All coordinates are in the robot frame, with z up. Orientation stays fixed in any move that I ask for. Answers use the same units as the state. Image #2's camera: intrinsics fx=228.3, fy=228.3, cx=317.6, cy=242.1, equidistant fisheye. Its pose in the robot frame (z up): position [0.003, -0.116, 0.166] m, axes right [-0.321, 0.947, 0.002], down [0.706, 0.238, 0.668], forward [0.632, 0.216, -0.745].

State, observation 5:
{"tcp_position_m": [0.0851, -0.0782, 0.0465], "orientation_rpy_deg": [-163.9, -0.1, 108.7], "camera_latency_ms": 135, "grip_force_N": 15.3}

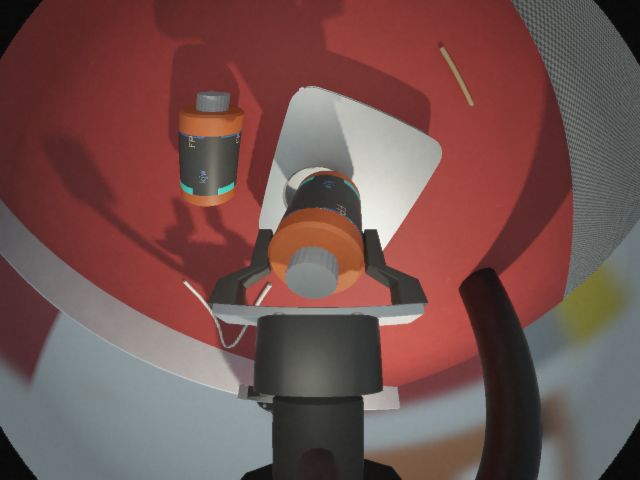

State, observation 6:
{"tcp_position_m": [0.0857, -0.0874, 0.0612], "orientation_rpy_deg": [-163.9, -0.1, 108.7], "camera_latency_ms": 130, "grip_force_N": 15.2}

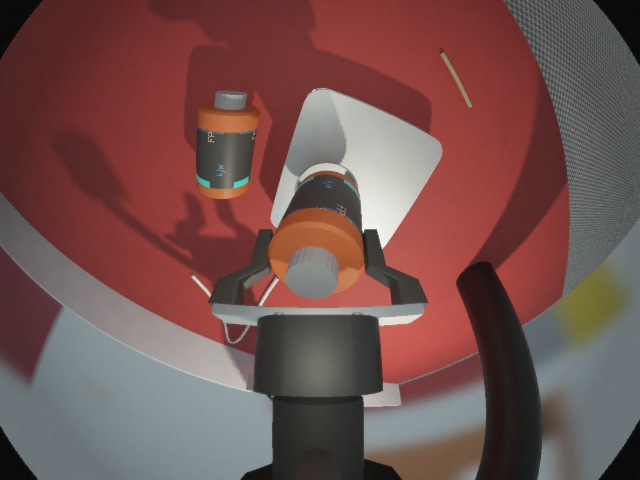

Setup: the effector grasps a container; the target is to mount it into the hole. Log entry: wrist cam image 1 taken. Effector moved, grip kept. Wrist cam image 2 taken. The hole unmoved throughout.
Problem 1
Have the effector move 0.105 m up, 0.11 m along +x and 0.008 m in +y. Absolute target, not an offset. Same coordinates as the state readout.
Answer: [0.1957, -0.0794, 0.1662]

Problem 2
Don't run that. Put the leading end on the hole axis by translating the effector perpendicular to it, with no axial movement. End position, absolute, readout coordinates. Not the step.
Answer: [0.0920, -0.0855, 0.0612]

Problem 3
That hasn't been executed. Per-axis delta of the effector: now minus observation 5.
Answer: [0.0006, -0.0092, 0.0147]
